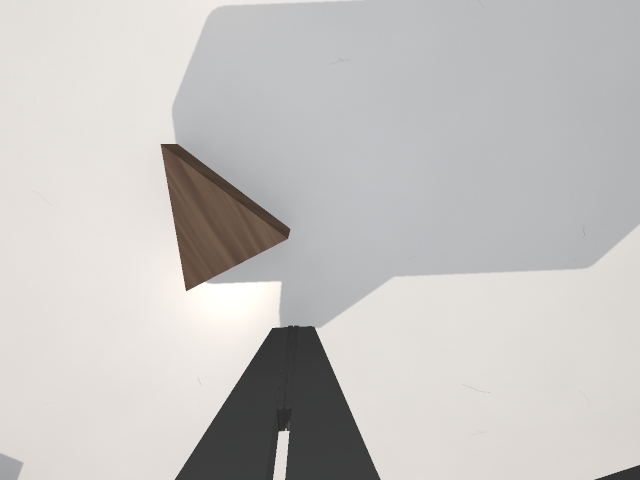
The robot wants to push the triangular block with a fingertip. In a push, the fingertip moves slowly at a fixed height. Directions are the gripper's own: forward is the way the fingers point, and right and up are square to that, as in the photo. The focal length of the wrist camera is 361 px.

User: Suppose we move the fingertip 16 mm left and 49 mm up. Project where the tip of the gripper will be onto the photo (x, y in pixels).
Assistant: [237, 200]

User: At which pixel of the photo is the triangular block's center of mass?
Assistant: [217, 222]

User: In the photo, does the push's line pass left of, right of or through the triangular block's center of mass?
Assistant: Right of it

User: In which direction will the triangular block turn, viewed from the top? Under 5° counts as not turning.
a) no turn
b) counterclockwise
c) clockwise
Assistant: b
